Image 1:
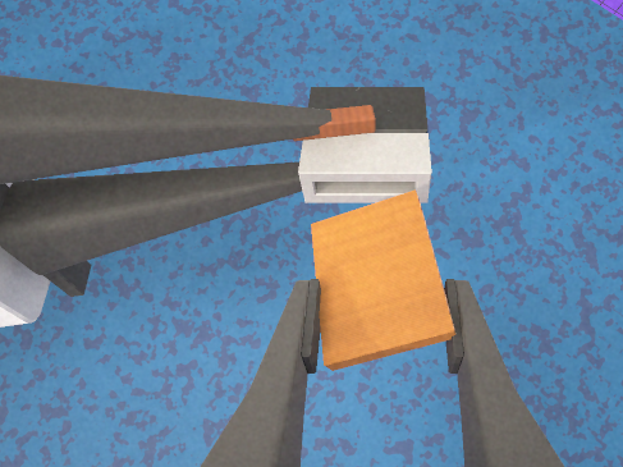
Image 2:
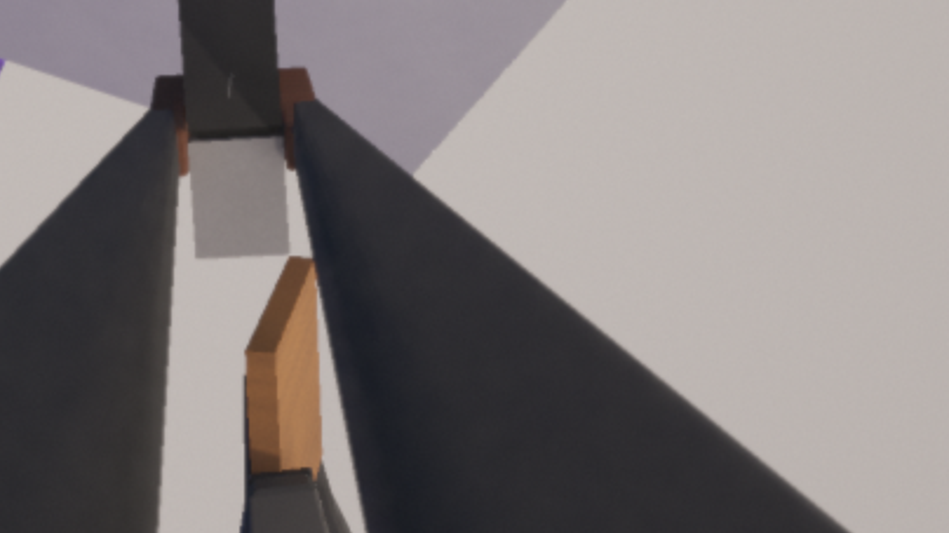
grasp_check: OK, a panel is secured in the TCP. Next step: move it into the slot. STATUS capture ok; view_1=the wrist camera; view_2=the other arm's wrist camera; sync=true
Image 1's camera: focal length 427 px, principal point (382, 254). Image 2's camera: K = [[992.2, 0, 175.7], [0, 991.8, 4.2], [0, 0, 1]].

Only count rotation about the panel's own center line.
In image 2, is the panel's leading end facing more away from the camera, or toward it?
toward
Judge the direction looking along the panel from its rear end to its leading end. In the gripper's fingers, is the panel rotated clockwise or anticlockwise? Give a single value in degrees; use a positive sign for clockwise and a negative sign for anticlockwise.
-17
